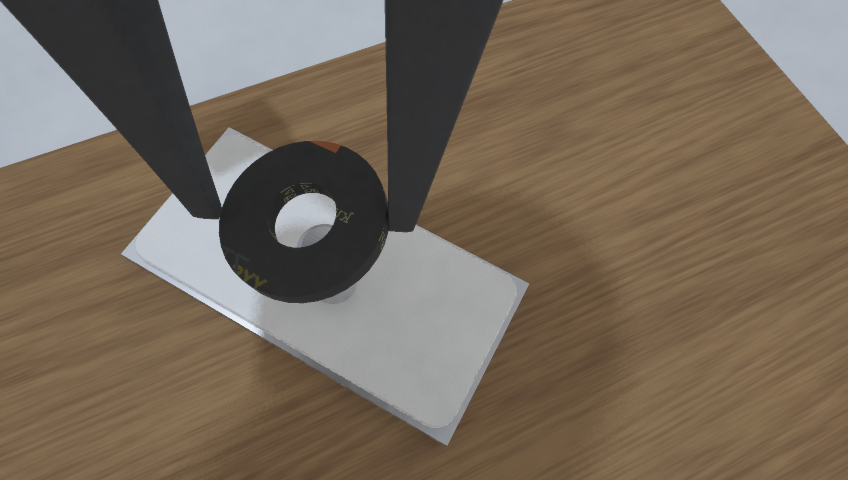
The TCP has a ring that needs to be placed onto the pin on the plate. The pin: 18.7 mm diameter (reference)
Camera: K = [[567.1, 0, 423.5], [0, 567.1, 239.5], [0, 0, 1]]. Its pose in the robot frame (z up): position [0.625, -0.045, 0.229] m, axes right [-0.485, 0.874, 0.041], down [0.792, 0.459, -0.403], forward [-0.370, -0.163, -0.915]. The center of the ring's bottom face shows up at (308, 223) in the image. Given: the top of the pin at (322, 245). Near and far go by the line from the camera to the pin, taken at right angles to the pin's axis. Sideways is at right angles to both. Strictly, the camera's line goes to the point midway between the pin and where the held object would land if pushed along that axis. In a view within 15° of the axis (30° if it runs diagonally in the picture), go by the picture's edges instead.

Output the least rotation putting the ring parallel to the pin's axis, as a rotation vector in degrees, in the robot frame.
[-7, -6, 0]
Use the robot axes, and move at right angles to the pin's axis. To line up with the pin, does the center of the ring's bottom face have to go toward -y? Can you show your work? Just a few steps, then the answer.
Move to the right ≈ 2.1 mm, along [-0.76, 0.65, 0.00]
Move further from the camera ≈ 7.2 mm, along [-0.65, -0.76, 0.00]
y: 2.1 × 0.65 + 7.2 × -0.76 = -4.1 mm
So: Yes
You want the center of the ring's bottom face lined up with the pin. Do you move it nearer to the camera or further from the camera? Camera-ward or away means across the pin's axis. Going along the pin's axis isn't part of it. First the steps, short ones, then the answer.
Bottom at (308, 223), pin at (322, 245)
Gap along the axis ≈ 33.7 mm
Pushed straight on, it lands at (322, 266)
Its miss has a component of 19.3 px nearer to the camera
Scale that way ≈ 2.68 px/mm
Offset = 19.3 / 2.68 = 7.2 mm
So: Further
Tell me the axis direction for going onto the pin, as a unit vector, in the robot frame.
[0.00, 0.00, -1.00]
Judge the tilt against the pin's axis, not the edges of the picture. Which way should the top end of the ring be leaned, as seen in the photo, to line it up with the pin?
Right
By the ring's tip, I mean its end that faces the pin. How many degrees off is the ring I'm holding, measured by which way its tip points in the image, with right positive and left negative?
9°
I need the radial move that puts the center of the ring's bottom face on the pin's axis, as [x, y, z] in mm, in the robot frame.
[-6.3, -4.1, 0.0]
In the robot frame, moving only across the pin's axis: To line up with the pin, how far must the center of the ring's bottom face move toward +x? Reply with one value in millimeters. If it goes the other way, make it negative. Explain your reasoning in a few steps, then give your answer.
Move to the right ≈ 2.1 mm, along [-0.76, 0.65, 0.00]
Move further from the camera ≈ 7.2 mm, along [-0.65, -0.76, 0.00]
x: 2.1 × -0.76 + 7.2 × -0.65 = -6.3 mm
So: -6.3
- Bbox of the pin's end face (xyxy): [301, 226, 344, 265]
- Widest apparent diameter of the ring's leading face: 167 px
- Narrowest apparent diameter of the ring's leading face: 144 px
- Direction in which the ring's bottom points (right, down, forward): [0.11, 0.38, 0.92]
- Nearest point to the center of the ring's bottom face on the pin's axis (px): (308, 200)
